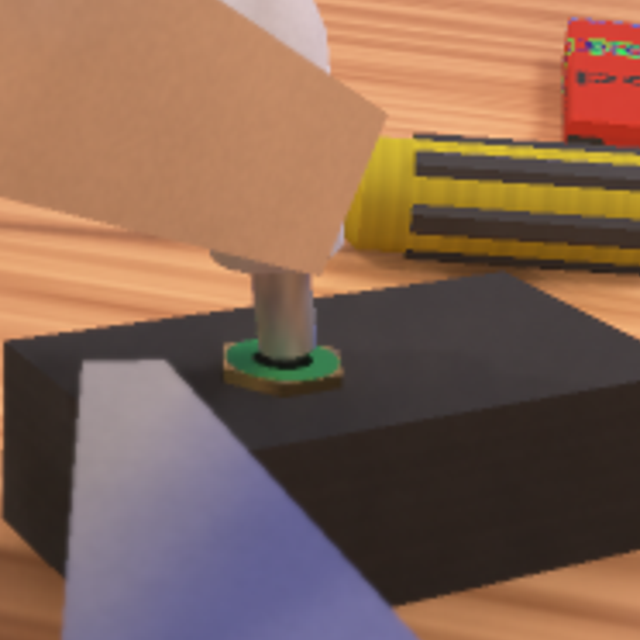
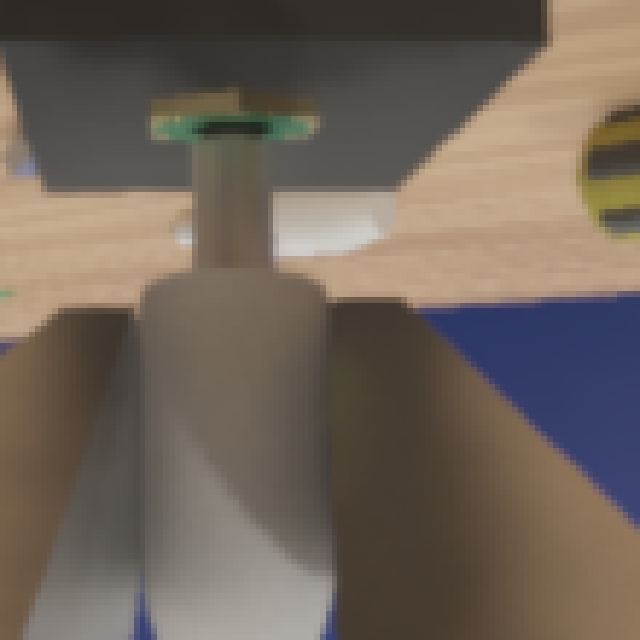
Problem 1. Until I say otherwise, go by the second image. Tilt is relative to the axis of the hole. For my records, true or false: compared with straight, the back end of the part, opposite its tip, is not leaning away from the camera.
True
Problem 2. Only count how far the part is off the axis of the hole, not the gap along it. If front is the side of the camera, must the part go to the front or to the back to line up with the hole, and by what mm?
To the front, 0.7 mm.
